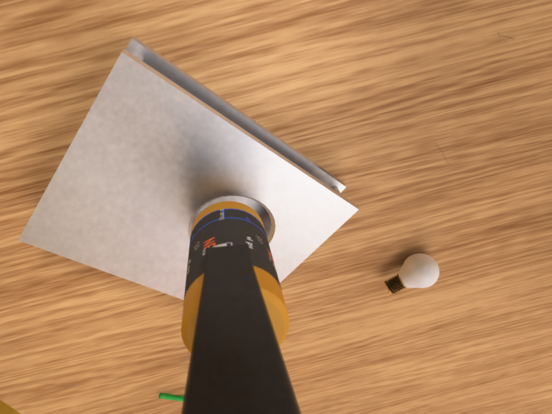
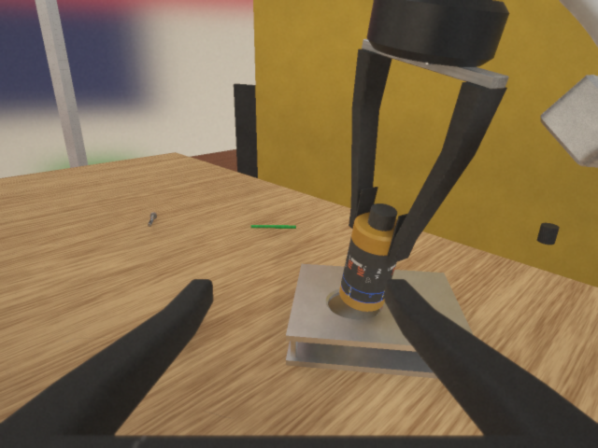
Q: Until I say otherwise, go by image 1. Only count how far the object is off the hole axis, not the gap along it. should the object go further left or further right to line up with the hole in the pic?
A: further right
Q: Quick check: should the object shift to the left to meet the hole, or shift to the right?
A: It should shift to the right.
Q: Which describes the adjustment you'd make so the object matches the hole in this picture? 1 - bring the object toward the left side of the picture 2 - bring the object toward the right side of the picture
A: 2
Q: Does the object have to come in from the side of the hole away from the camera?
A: No
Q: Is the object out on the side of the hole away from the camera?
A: No
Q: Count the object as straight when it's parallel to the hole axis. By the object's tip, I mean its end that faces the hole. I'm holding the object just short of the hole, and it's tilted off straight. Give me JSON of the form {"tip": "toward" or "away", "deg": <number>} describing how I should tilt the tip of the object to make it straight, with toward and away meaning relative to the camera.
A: {"tip": "toward", "deg": 11.5}
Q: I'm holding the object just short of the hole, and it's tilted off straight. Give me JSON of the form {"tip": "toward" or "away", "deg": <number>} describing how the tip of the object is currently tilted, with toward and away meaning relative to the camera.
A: {"tip": "away", "deg": 11.5}
